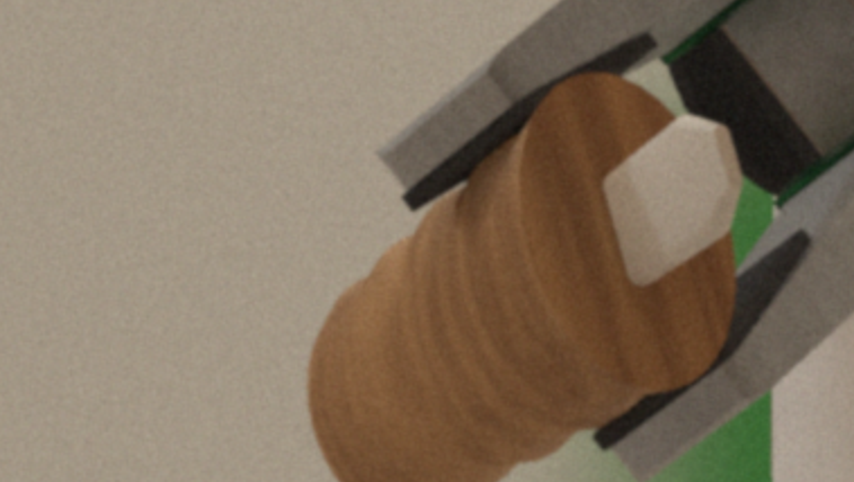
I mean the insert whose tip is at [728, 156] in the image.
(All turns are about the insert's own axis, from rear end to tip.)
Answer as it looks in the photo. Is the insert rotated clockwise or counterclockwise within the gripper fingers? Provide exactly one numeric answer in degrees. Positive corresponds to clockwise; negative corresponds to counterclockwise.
25
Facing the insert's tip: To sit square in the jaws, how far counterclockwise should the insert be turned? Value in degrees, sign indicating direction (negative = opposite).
25
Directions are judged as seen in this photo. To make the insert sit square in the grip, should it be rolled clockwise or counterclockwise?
counterclockwise
